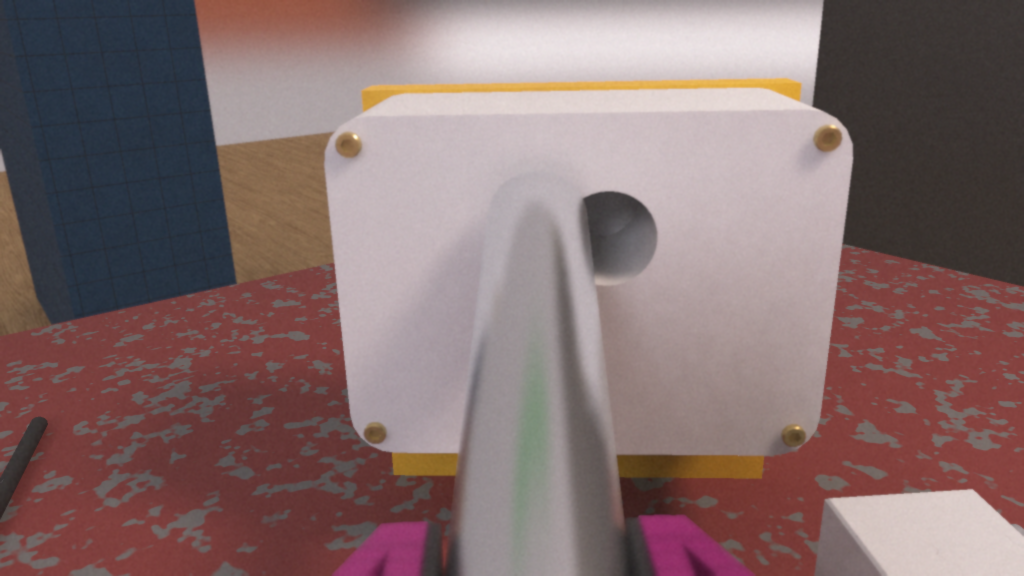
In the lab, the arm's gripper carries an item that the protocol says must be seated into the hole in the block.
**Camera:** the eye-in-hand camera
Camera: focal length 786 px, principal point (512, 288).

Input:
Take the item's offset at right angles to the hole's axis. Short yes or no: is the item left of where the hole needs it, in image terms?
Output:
Yes
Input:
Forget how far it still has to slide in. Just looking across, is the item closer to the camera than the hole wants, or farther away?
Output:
closer
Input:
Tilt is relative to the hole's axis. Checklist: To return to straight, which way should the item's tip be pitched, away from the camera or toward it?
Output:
The tip should be pitched 12° away from the camera.
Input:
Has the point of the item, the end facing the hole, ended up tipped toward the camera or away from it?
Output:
Toward the camera
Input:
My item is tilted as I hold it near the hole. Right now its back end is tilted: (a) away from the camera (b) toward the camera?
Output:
a
